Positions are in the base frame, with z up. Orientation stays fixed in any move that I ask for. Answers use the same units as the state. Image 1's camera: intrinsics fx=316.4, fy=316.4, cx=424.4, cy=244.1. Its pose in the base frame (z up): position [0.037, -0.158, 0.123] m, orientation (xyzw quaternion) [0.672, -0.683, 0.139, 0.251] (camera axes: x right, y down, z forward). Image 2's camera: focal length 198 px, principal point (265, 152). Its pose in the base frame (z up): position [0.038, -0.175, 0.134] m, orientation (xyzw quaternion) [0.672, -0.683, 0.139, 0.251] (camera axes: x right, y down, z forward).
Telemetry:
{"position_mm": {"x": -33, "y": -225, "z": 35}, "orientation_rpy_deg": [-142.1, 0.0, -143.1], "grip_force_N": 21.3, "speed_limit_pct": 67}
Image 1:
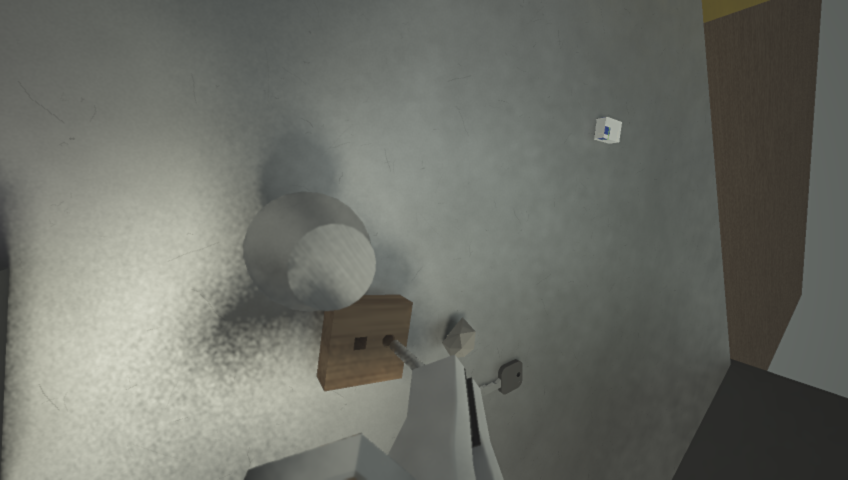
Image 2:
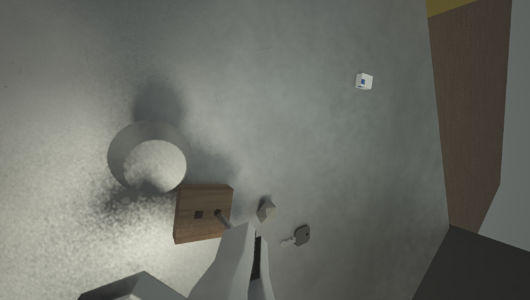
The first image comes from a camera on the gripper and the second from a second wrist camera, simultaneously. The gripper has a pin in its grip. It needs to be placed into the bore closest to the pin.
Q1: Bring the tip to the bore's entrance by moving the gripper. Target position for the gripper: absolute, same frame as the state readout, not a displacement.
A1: {"x": -35, "y": -226, "z": 26}

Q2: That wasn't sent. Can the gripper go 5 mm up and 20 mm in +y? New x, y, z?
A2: {"x": -33, "y": -205, "z": 40}

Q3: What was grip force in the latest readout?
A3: 21.3 N
